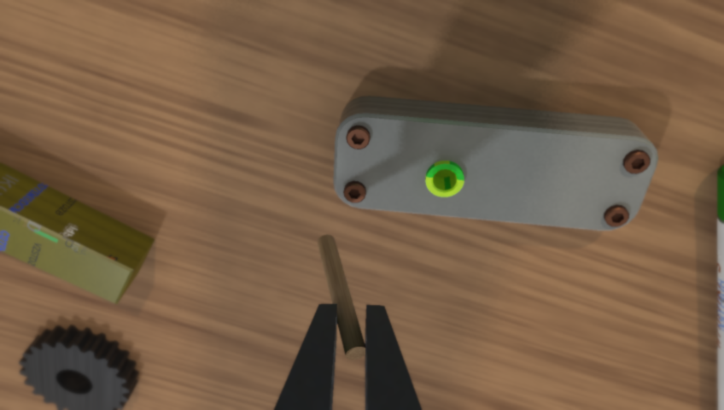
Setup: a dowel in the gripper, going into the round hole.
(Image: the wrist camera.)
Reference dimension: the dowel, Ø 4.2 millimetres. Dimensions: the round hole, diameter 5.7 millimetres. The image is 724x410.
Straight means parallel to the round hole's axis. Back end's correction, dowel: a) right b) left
b
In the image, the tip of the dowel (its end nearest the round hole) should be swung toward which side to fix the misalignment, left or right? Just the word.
right
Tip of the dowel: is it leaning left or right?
Left.
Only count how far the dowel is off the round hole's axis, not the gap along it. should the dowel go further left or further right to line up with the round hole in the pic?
further right
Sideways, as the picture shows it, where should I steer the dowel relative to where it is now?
Further right
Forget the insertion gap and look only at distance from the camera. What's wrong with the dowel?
Too far from the camera.
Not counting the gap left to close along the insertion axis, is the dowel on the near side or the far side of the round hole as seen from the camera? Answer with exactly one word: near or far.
far
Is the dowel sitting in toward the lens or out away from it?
out
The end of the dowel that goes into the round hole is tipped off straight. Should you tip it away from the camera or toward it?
away
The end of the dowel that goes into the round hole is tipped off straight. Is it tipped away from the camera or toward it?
toward
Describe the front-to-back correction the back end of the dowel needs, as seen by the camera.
Leaning toward the camera
